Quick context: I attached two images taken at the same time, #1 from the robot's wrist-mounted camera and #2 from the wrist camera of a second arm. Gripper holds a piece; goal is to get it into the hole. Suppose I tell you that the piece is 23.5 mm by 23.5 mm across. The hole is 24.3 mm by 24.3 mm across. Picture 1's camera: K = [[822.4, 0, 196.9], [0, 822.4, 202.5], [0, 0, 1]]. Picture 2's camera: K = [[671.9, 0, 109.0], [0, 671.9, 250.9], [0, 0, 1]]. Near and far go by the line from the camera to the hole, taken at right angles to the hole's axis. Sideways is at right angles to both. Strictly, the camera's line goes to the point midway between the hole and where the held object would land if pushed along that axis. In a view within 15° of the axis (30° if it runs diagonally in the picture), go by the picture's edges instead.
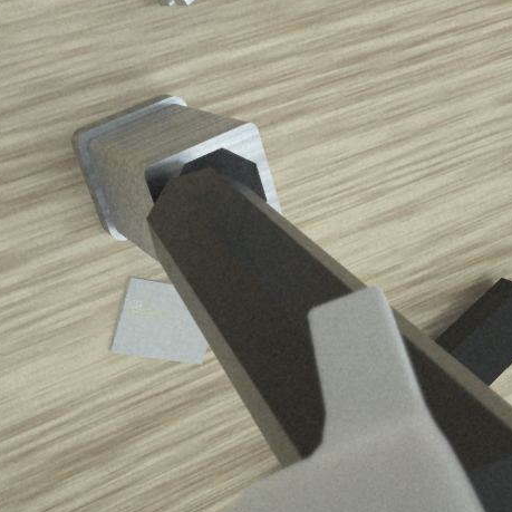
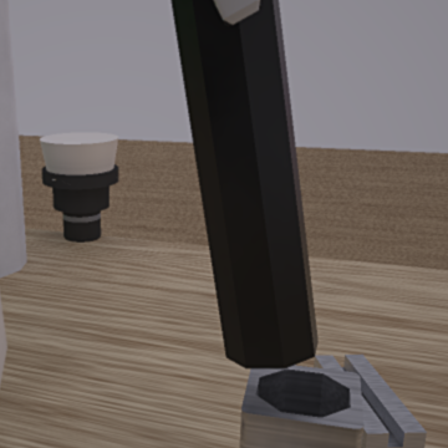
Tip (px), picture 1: (202, 222)
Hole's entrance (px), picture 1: (218, 202)
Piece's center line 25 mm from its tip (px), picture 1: (234, 259)
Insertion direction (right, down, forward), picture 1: [-0.40, -0.20, 0.89]
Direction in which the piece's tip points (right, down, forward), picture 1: [-0.24, -0.27, 0.93]
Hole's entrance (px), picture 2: (303, 391)
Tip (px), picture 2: (272, 349)
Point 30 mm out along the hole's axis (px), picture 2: (311, 288)
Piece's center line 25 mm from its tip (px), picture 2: (260, 262)
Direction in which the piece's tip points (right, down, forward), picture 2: [0.18, 0.95, 0.25]
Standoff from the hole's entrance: 11 mm
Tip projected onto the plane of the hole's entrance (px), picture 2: (269, 384)
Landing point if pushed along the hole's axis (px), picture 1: (183, 212)

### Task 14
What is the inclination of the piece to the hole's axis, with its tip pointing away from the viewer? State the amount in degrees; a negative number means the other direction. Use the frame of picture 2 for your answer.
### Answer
-0.5

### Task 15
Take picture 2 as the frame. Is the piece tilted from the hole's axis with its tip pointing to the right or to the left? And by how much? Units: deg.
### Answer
Right, 10.0 degrees

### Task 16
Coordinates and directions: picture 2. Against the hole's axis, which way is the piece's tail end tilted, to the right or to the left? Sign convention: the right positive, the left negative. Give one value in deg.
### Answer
-10.0

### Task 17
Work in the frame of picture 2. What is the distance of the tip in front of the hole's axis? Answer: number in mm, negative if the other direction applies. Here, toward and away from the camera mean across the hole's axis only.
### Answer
-2

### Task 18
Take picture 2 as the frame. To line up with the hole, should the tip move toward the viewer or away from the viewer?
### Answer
Toward

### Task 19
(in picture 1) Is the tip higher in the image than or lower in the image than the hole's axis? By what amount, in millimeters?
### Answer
Lower, 6 mm

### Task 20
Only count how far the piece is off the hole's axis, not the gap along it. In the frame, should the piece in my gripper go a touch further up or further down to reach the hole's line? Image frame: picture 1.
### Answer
up
